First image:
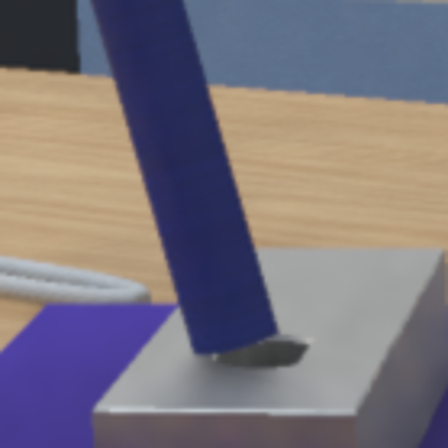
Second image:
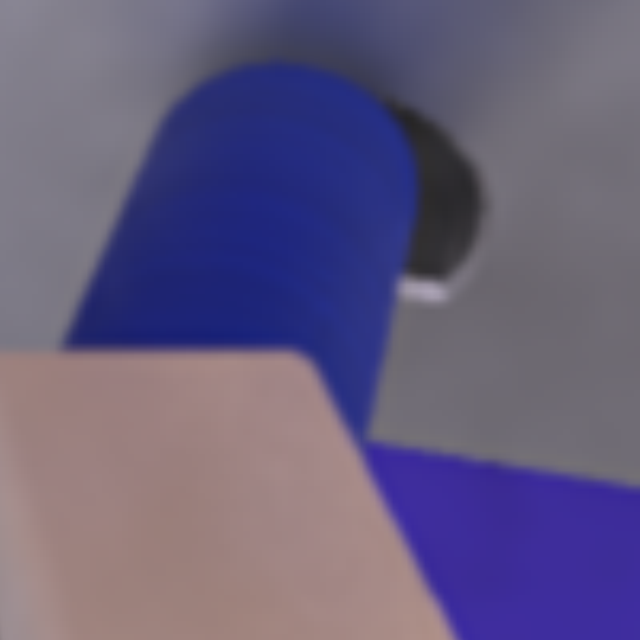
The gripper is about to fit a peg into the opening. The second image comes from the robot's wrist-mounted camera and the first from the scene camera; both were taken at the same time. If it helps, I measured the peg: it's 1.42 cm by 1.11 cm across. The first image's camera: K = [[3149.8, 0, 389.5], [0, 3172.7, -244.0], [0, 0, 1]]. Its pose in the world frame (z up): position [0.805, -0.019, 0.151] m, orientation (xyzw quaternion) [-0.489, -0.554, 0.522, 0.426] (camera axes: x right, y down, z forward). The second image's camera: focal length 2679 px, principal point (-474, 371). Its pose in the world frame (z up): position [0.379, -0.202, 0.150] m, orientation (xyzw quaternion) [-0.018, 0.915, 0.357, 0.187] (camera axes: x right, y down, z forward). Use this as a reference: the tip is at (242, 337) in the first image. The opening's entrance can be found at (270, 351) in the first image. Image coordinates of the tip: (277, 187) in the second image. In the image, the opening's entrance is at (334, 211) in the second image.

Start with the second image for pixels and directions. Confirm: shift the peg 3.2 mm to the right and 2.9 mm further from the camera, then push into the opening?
Not yet. Swing the peg's tail end 14 deg further from the camera, pivoting on its tip. Turn it 27 deg clockwise, as seen from its tail end. Then make that move, and push it straight in.
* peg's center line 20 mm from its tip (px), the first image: (201, 196)
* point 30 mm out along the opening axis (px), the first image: (261, 136)
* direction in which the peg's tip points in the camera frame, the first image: [0.28, 0.96, 0.04]
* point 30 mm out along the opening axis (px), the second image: (237, 601)
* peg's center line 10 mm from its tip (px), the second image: (252, 265)
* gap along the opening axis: 2.8 mm
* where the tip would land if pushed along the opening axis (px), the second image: (286, 156)
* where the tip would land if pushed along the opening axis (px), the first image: (242, 357)
